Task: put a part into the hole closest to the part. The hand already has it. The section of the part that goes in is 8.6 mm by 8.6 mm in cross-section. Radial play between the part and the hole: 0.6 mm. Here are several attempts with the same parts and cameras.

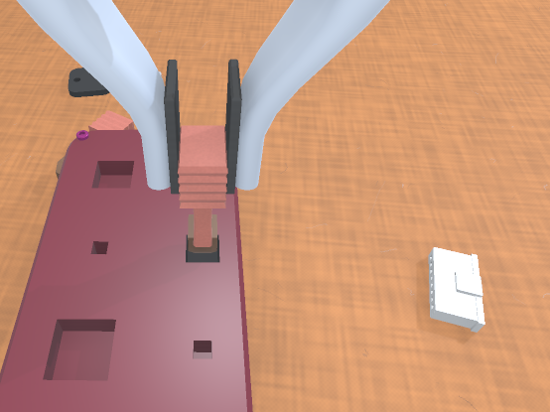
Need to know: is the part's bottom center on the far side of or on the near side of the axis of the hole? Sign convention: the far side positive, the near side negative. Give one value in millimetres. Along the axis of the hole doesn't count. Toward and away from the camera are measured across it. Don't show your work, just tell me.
0.0
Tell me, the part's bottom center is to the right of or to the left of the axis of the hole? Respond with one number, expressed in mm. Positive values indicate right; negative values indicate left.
0.0
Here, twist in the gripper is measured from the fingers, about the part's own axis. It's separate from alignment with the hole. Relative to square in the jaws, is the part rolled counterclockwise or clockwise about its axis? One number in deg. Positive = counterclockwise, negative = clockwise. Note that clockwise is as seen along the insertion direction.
0
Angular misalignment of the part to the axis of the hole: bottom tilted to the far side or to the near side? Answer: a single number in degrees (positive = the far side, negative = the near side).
0
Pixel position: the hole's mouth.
(202, 248)
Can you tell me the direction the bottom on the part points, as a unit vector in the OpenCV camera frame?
[0.02, 0.68, 0.73]
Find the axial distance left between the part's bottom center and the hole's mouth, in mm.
0.9 mm

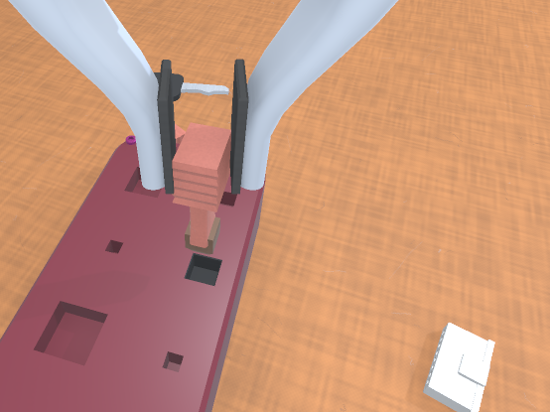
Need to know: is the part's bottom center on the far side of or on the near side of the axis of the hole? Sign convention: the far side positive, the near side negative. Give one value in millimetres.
-0.4
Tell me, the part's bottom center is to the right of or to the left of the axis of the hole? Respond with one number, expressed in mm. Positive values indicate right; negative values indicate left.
-0.3
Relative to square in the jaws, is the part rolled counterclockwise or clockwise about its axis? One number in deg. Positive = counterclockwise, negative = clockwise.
-16
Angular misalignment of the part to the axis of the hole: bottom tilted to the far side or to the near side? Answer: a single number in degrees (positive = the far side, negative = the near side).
0
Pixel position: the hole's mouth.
(203, 269)
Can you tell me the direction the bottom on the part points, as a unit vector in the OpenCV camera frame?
[0.02, 0.68, 0.73]
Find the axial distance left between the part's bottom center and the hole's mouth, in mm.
13.5 mm

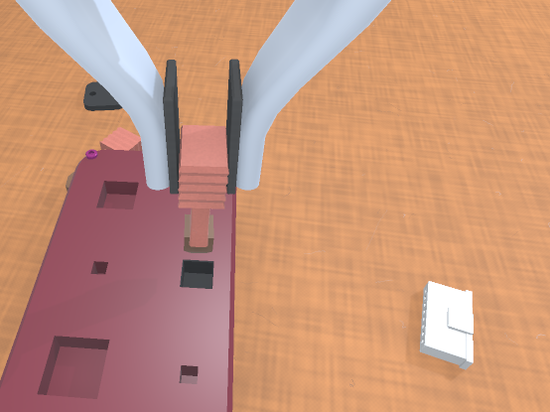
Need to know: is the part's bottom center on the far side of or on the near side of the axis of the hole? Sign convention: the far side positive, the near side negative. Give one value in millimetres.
2.8
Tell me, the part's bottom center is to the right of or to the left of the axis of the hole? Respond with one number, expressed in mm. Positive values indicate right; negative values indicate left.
0.3
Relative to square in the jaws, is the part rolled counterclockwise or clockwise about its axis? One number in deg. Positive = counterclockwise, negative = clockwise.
0
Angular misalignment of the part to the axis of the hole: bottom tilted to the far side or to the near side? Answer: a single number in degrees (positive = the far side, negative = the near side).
0
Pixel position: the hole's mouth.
(197, 273)
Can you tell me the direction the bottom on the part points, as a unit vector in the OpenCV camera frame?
[-0.02, 0.68, 0.73]
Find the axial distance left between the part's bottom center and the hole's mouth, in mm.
11.3 mm

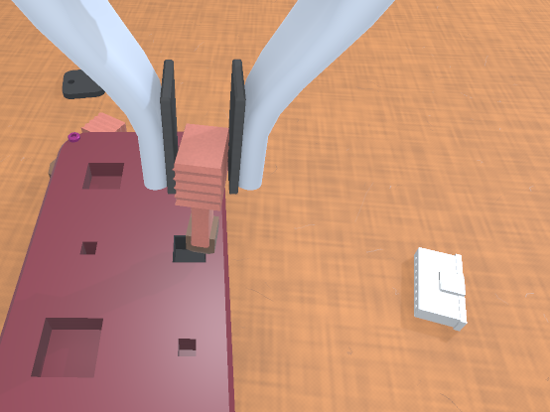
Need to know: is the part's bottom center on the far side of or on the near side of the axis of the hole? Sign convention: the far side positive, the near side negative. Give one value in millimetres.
-1.7
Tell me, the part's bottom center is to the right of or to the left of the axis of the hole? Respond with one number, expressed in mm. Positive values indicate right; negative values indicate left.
4.1
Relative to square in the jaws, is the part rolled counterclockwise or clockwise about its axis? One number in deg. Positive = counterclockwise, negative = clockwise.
-9
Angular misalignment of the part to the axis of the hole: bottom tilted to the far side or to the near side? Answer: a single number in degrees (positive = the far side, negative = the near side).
0
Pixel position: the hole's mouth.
(189, 248)
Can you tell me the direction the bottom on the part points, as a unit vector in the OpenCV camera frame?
[0.02, 0.68, 0.73]
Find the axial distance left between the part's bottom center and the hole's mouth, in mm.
3.3 mm

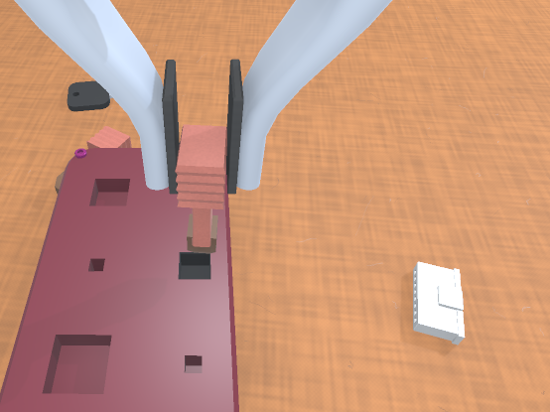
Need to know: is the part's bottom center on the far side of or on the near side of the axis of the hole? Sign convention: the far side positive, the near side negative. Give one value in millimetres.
0.1
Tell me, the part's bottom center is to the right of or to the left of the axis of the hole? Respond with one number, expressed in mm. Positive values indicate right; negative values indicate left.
2.6
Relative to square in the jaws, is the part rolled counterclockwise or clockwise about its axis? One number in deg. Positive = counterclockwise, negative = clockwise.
-4
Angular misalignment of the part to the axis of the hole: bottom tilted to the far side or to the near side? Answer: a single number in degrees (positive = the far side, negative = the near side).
0
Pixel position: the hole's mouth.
(194, 265)
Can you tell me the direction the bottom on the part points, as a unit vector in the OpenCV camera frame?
[0.02, 0.68, 0.73]
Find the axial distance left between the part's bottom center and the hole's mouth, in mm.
10.4 mm

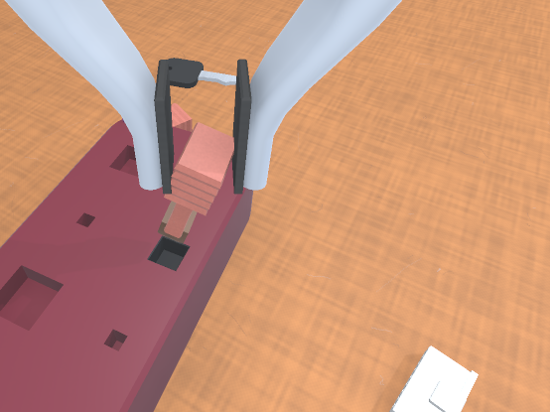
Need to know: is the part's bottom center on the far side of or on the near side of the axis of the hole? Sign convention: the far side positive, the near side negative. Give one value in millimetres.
2.5
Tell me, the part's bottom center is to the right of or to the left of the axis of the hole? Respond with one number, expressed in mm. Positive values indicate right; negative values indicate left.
1.8
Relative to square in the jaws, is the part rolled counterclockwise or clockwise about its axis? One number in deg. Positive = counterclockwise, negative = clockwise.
-19
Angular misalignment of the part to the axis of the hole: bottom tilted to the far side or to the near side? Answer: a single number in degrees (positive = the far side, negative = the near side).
10
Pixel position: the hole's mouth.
(168, 252)
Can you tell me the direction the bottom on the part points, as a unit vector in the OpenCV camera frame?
[-0.24, 0.55, 0.80]
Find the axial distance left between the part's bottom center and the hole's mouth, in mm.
7.3 mm

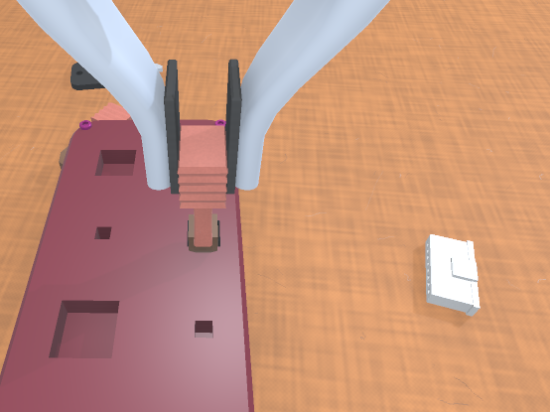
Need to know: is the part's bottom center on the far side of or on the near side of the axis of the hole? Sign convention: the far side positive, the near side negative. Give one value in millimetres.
-5.3
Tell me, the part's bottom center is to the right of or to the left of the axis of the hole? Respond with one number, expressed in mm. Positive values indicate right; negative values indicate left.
-0.1
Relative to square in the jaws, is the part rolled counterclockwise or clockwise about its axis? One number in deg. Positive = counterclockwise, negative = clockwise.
0
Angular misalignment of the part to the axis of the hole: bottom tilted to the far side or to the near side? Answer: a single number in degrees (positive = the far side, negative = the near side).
0
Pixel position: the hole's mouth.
(203, 233)
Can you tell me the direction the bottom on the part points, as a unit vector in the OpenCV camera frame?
[0.02, 0.68, 0.74]
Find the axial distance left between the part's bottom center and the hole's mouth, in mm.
0.3 mm

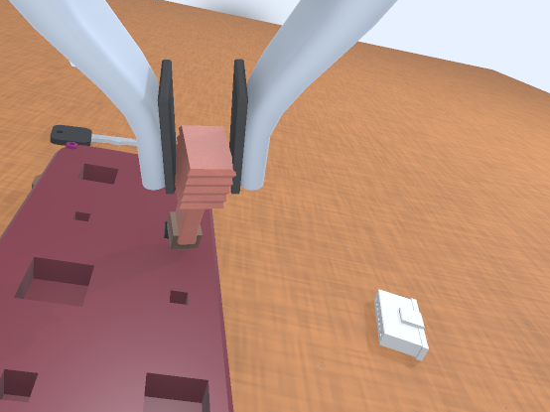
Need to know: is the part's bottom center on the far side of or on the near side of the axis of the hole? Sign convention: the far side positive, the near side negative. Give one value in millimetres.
-8.7
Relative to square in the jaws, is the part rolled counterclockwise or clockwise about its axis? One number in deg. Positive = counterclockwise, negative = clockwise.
10
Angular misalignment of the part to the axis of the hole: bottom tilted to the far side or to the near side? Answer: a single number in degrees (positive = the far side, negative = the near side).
22
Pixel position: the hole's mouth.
(180, 231)
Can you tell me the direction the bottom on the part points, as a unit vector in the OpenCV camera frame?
[-0.17, 0.64, 0.74]
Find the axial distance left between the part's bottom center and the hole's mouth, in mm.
1.4 mm
